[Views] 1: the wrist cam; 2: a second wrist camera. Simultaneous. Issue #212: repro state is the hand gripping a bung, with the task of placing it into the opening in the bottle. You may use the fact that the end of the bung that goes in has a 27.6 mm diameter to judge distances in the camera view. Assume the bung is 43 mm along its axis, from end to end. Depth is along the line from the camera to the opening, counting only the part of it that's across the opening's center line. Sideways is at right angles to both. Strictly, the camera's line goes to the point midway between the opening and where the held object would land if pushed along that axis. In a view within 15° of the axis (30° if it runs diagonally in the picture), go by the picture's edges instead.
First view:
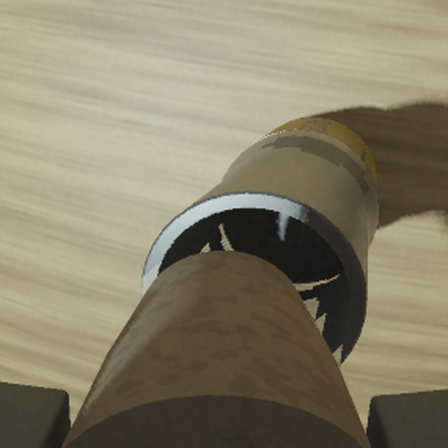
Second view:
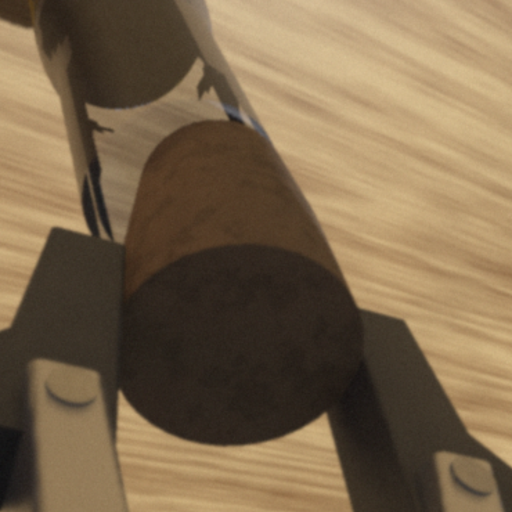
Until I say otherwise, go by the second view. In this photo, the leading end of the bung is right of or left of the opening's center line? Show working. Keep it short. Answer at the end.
Tip at (213, 191), opening at (183, 196)
Gap along the axis ≈ 2.6 mm
Pushed straight in, it lands at (209, 182)
Its miss has a component of 29.2 px right
Scale that way ≈ 6.23 px/mm
Offset = 29.2 / 6.23 = 4.7 mm
Final answer: Right
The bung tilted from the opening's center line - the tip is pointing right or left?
Right
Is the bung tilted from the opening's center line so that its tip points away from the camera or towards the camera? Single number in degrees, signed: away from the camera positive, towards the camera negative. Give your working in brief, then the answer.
If it were straight, the bung would be seen about 36° from end-on
It's seen about 26° from end-on
Its tail end leans 36 - 26 = 10° towards the camera, so its tip points away from the camera
Final answer: 10
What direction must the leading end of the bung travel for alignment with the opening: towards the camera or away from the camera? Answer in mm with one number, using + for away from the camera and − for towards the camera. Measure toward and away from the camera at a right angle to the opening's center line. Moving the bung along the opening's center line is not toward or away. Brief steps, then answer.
The second view: tip at (213, 191), opening at (183, 196)
The first view: tip at (221, 326), opening at (250, 301)
Let g be the gap along the axis, d the offset away from the second view's camera, and s the offset to the right in the second view
s ≈ 4.7 mm
In the second view it looks 1.0 mm out along the axis: 0.58 g + 0.82 d - 0.03 s = 1.0
In the first view it looks 5.0 mm out along the axis: 0.37 g - 0.44 d + 0.82 s = 5.0
Solving: g = 2.6 mm, d = -0.4 mm
Final answer: 0.4
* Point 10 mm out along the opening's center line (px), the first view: (236, 326)
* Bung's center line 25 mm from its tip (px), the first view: (218, 423)
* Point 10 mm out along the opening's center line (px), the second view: (196, 232)
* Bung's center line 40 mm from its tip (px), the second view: (235, 342)
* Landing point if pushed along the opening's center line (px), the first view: (225, 320)
